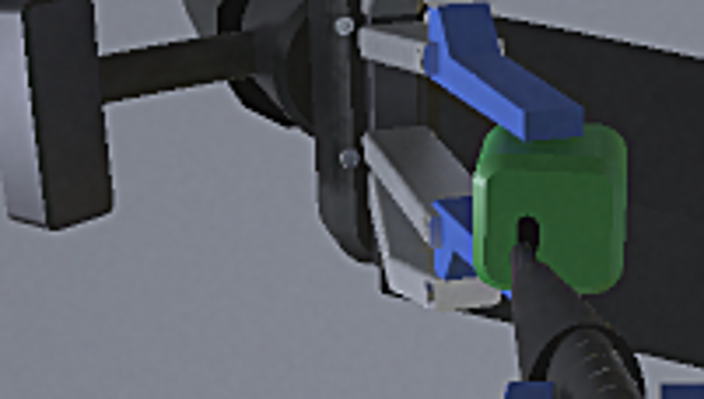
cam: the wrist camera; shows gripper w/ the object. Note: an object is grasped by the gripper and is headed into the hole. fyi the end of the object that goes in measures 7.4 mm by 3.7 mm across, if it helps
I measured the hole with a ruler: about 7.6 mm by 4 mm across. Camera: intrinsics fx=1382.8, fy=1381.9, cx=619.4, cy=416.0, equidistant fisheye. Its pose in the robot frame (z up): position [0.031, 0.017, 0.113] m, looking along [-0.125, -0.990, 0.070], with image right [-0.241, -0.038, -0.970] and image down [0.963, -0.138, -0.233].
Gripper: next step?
Swing the object's tail end 10° left and 9° farther from the camera, pivoting on its tip. Roll it 2° clockwise, as seen from its tail end. Move the object 4.0 mm farther from the camera. Then push it straight in.

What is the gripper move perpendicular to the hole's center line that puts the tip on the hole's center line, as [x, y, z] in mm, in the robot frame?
[3.2, -2.4, -0.2]

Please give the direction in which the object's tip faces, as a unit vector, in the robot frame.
[-0.43, -0.84, 0.34]

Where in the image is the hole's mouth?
[527, 236]

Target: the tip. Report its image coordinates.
[520, 262]

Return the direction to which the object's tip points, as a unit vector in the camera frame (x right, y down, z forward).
[-0.19, -0.38, 0.91]

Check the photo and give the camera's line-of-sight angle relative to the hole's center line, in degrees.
22

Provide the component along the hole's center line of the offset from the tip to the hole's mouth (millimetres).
20.8

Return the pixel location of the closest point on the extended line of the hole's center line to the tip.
[518, 285]

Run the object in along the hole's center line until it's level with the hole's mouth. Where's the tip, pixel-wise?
[529, 214]
